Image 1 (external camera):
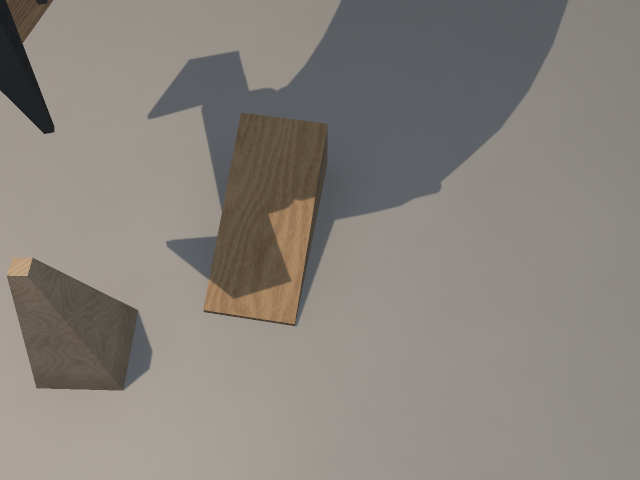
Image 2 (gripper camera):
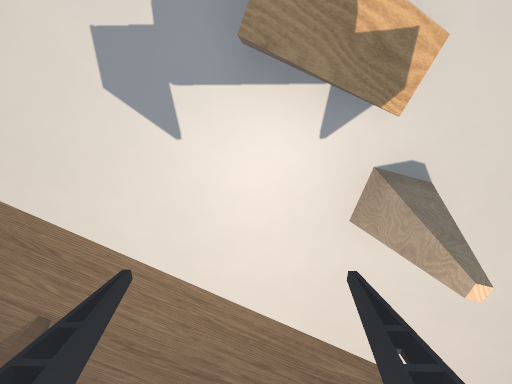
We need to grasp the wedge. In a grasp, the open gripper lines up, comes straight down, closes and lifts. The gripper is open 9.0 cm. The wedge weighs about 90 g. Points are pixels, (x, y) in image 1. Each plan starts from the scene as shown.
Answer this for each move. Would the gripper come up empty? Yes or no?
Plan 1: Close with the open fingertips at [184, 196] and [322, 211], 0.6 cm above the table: No
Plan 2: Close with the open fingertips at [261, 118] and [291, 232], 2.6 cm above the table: Yes
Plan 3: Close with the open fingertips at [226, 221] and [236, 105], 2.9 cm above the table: Yes
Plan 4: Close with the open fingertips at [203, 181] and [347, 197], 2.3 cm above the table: No
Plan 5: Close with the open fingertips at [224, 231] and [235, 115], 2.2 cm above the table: Yes
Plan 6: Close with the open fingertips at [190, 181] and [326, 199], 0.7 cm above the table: No
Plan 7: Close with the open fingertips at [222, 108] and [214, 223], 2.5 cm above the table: Yes
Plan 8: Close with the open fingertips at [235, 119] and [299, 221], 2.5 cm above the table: Yes
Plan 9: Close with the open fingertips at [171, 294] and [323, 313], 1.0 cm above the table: Yes
